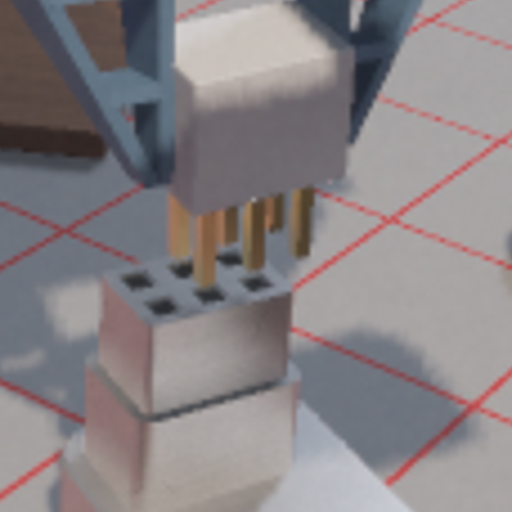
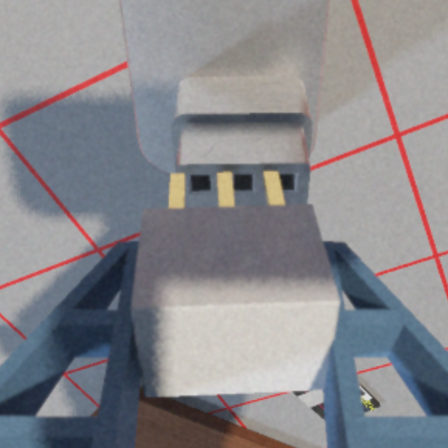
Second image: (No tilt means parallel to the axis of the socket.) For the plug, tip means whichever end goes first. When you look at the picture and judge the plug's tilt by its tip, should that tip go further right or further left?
The tip should go further right.
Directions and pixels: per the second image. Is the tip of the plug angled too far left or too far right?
Too far left
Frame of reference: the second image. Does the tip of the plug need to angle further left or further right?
Further right
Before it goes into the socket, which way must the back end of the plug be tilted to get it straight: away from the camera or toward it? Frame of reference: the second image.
The back end must be tilted 2° away from the camera.
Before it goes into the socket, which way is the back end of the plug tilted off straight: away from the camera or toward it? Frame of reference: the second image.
The back end is tilted 2° toward the camera.
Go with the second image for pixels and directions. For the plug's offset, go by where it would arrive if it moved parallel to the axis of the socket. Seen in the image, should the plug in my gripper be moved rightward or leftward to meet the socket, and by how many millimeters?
Rightward, 3.4 mm
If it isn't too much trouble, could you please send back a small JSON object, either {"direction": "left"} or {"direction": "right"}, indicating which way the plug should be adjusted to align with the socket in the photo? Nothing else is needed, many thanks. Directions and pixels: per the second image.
{"direction": "right"}
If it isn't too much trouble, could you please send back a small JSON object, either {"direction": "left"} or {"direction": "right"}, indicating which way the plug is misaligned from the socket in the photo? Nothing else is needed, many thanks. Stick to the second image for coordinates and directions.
{"direction": "left"}
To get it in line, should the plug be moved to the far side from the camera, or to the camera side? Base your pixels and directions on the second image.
To the far side from the camera, 6.1 mm.
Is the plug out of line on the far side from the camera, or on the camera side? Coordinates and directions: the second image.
On the camera side, 6.1 mm.
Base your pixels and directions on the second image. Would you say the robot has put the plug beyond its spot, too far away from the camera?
No
